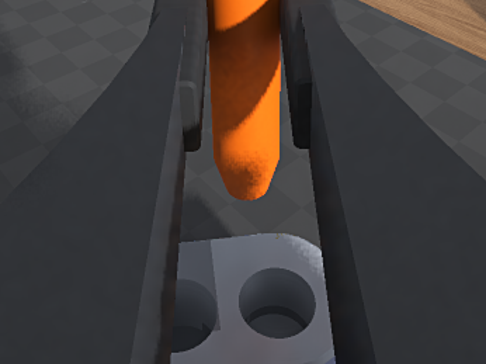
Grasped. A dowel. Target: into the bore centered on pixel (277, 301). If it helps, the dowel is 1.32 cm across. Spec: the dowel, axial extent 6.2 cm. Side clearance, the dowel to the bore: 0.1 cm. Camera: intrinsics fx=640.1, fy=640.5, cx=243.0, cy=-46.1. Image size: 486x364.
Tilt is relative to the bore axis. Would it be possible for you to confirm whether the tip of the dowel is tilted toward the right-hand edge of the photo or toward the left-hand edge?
It is tilted toward the right-hand edge.
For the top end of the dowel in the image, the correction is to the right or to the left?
right
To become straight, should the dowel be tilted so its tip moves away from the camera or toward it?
It should be tilted so its tip moves away from the camera.
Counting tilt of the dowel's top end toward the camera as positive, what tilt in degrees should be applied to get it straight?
2°
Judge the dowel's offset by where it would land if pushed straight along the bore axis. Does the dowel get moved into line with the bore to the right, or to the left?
right
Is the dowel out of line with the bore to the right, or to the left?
left
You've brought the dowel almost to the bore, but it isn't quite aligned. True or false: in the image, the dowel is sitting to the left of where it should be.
True
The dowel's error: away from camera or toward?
Away from the camera.
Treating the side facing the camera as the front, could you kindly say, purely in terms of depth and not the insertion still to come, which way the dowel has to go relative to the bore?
Toward the front
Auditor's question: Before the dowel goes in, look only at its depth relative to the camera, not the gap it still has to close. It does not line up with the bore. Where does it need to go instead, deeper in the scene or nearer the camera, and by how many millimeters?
Nearer the camera, 12.8 mm
